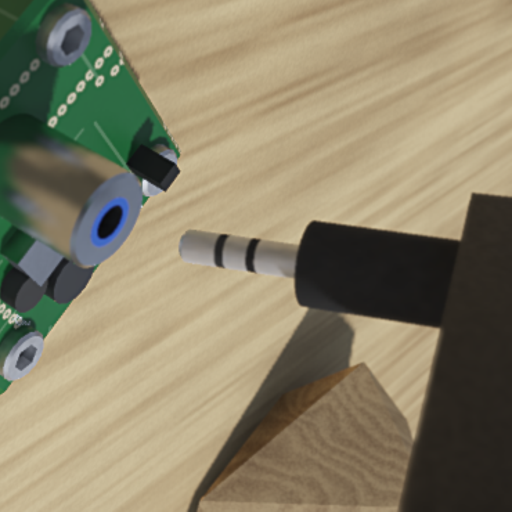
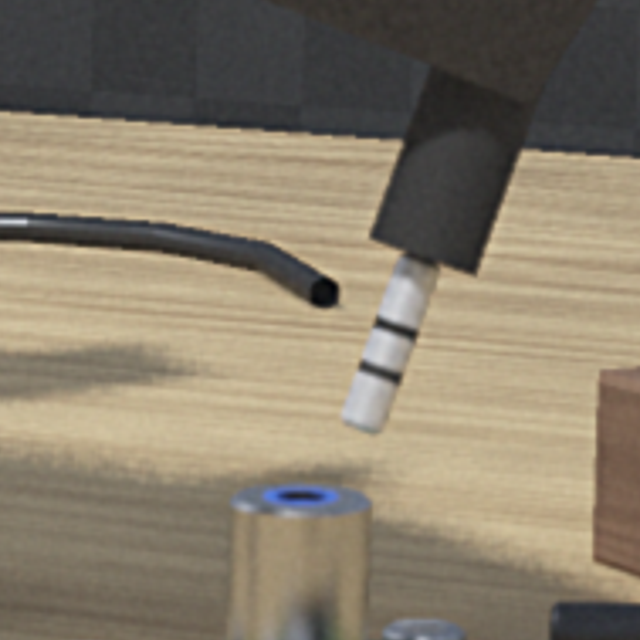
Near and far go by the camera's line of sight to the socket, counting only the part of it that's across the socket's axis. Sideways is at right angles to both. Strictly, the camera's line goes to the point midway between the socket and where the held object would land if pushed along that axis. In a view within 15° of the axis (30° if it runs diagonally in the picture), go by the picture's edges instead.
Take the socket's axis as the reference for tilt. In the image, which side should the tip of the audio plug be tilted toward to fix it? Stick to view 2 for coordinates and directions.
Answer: Right
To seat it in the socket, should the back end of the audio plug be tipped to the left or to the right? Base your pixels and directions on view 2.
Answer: left
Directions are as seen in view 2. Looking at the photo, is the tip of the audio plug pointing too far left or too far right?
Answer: It's pointing too far left.
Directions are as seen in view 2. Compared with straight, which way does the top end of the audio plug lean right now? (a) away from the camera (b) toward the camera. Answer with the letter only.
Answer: a
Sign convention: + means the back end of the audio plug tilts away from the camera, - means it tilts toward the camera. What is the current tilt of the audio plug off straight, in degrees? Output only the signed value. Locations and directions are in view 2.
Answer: +9
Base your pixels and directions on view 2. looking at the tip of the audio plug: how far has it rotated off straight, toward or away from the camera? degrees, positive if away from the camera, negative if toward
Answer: -9°
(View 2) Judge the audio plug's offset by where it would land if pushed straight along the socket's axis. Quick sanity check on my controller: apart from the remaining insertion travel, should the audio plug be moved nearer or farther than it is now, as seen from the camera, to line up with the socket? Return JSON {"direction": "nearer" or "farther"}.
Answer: {"direction": "farther"}
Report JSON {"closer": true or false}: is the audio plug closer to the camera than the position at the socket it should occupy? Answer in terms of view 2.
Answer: {"closer": true}
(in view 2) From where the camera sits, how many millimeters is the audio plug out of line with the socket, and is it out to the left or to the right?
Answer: 4 mm, to the right
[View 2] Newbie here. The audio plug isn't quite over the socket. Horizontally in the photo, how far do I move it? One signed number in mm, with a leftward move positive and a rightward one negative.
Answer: +4 mm
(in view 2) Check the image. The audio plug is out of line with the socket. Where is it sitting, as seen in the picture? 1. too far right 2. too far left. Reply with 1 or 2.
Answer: 1
